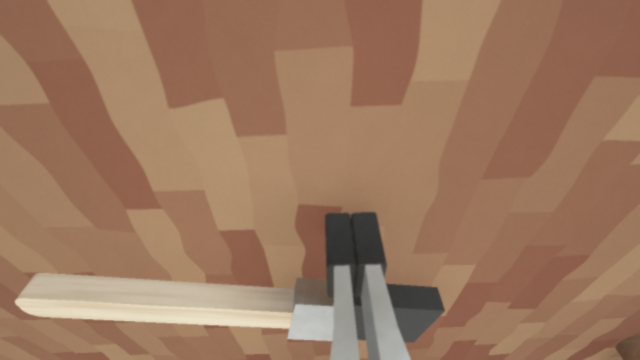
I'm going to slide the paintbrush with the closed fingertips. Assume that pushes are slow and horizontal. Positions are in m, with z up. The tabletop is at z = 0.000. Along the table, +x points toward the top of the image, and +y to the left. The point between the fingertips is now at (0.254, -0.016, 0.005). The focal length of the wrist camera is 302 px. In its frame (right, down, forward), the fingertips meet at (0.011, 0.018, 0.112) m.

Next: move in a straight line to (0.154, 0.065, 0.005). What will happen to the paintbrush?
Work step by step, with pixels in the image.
The push goes from (349, 229) to (199, 337).
In the image, it goes mostly left.
The center of mass is at (278, 308).
The push's line passes above the center of mass.
Pushing left, above the center of mass, turns it counterclockwise.
Answer: It slides, and turns counterclockwise by about 25° (seen from above).

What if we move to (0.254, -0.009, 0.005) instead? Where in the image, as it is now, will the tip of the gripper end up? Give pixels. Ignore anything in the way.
(329, 230)

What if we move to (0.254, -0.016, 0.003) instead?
(349, 226)

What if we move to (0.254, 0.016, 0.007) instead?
(261, 235)

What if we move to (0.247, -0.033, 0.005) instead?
(392, 240)
